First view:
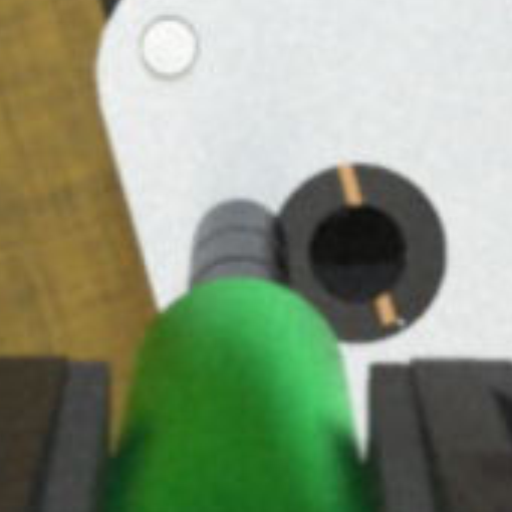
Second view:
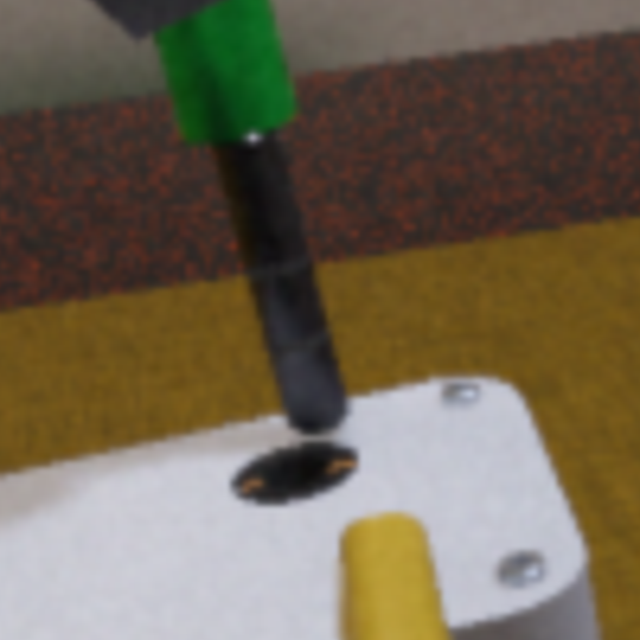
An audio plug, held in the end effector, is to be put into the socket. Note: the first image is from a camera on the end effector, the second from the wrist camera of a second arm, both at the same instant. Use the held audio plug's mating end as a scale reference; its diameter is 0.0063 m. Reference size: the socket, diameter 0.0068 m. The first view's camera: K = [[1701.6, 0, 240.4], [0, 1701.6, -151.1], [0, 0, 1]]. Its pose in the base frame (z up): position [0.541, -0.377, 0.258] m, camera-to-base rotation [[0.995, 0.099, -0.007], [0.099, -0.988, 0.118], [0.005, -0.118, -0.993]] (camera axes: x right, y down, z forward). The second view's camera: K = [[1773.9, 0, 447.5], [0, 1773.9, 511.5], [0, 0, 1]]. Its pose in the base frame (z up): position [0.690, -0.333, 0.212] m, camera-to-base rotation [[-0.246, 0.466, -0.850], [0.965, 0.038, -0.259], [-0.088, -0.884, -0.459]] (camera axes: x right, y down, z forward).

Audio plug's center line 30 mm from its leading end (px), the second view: (240, 124)
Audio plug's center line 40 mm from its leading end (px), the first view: (238, 460)
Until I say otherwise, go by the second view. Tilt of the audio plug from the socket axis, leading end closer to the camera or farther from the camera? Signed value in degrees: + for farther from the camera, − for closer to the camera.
-2
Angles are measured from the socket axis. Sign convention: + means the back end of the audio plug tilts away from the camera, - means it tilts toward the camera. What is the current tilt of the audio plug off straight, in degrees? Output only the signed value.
+2
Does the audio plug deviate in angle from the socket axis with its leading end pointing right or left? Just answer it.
Right
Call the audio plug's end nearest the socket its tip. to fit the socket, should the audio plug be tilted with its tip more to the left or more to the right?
left
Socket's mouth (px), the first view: (357, 253)
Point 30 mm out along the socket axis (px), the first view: (416, 375)
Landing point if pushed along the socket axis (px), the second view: (322, 432)
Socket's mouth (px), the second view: (295, 472)
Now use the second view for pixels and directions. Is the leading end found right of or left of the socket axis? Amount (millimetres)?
Right, 3 mm
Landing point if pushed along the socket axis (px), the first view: (239, 240)
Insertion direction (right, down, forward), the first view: [-0.03, 0.03, 1.00]
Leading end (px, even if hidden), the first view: (239, 242)
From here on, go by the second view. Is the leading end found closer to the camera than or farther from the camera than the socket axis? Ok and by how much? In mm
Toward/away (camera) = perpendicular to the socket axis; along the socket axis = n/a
Farther, 7 mm
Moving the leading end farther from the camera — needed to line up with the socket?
No
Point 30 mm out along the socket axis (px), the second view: (219, 164)
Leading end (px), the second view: (321, 425)
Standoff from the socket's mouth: 1 mm
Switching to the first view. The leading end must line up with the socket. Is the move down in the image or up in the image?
Down
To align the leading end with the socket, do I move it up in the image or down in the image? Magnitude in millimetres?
Down, 1 mm
